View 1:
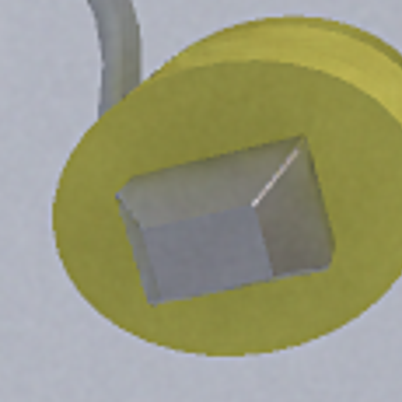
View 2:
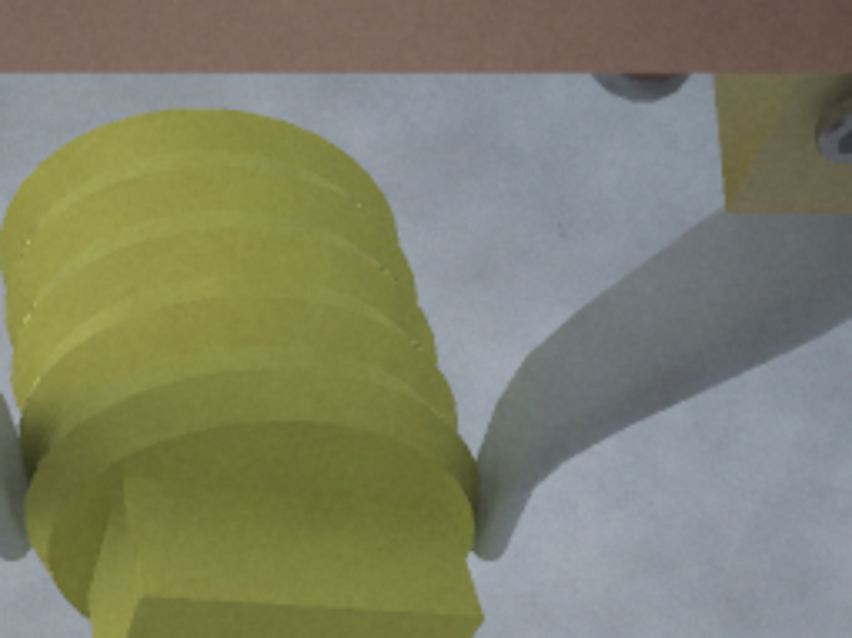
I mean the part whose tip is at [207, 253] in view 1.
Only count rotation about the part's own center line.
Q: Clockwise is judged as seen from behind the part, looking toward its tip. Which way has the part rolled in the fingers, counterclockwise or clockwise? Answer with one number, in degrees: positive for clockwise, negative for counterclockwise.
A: 16
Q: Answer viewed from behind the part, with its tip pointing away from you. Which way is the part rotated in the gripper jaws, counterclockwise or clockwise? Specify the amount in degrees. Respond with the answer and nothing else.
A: clockwise, 16°
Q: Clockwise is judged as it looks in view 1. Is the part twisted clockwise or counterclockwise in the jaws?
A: counterclockwise
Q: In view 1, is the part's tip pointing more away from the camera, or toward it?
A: toward
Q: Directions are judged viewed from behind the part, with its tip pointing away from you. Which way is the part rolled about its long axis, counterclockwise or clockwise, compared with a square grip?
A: clockwise
